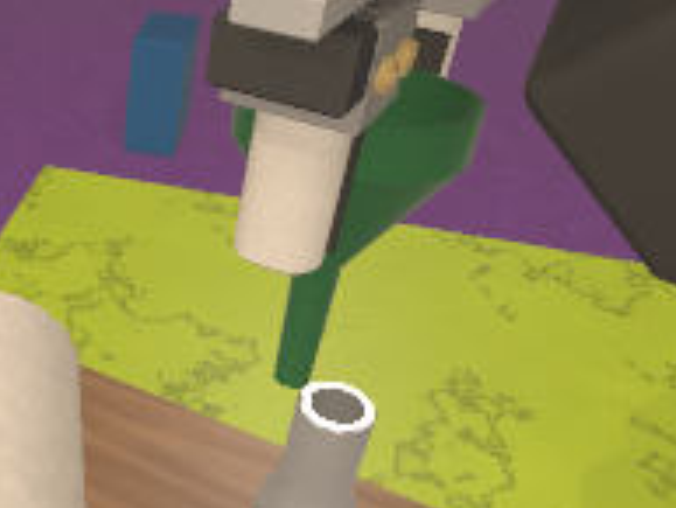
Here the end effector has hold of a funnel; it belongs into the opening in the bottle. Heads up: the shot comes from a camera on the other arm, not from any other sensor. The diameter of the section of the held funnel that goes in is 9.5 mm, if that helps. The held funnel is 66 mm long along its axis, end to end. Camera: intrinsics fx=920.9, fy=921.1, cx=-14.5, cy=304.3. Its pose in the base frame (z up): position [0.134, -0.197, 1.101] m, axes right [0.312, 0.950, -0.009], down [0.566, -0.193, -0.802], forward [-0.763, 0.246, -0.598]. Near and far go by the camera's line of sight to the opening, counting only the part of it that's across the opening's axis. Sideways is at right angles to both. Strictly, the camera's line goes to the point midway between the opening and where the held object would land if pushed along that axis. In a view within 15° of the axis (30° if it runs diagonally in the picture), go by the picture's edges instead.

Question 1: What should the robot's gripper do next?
Swing the funnel's rear end 7 degrees towards the camera, pivoting on its tip. Shift the funnel 10.6 mm right and 1.9 mm towards the camera. Then guide it straight in.

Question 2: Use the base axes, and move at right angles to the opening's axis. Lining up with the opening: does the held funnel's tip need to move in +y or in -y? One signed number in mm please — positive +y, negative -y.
6.4

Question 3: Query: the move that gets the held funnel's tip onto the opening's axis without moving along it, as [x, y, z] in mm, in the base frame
[8.6, 6.4, 0.0]

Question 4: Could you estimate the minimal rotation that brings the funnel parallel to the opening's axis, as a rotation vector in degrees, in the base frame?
[4, 6, 0]

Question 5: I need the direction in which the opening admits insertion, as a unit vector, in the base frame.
[0.00, 0.00, -1.00]

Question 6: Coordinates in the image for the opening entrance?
(336, 405)

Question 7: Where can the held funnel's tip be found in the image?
(291, 378)

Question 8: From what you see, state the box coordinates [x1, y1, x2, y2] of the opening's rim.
[309, 387, 365, 423]

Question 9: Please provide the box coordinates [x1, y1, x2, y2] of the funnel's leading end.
[273, 368, 308, 388]

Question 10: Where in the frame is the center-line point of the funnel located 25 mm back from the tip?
(314, 279)

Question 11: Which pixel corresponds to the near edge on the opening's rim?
(332, 422)

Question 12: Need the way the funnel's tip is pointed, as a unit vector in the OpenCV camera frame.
[-0.02, 0.86, 0.50]

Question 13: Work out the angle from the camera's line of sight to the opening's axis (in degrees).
50 degrees

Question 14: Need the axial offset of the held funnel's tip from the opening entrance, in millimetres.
2.4 mm

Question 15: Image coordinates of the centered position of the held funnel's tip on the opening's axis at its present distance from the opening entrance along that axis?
(339, 397)

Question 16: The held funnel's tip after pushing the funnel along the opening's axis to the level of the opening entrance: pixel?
(289, 386)
